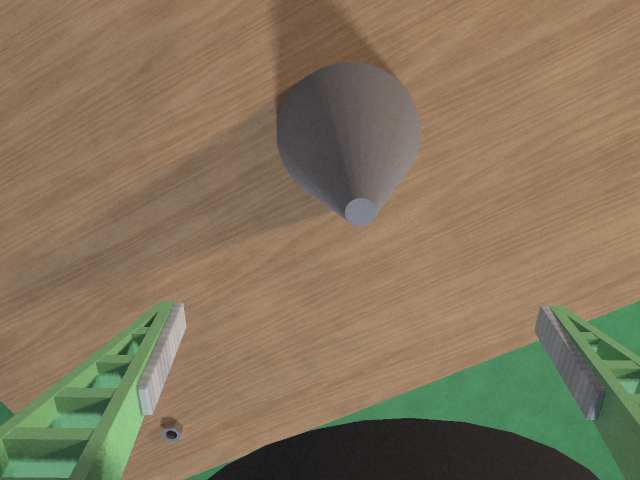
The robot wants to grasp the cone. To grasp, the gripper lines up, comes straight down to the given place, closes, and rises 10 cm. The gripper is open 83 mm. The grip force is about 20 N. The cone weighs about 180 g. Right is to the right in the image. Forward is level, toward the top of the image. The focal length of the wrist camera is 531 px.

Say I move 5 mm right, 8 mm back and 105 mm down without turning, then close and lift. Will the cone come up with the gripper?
Yes.
